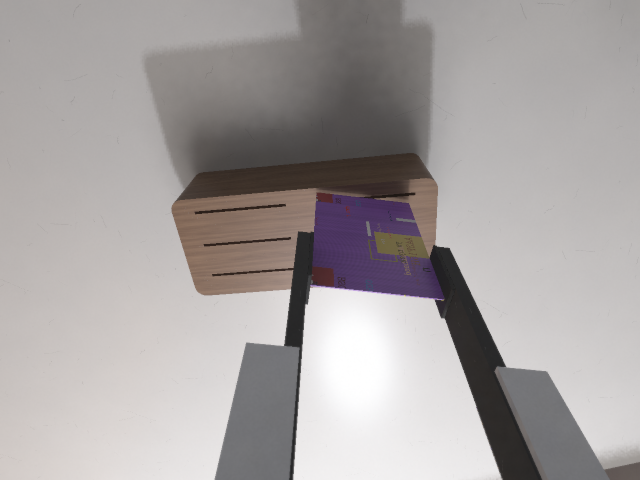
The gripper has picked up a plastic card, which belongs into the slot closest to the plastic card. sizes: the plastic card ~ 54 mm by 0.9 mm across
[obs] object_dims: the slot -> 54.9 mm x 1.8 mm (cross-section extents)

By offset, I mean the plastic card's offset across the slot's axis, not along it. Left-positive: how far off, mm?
3 mm
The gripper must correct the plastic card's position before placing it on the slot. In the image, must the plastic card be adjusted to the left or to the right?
To the right
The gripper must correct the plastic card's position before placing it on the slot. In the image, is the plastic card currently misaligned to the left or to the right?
To the left
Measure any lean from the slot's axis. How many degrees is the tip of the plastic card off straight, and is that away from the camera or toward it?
2°, toward the camera
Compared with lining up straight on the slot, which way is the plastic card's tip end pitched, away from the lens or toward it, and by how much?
Toward the lens, 2°
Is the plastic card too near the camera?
Yes
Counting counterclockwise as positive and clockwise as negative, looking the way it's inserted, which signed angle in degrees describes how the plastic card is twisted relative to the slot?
-13°
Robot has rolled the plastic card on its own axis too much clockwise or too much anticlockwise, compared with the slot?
clockwise
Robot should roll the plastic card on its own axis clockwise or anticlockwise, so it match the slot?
anticlockwise
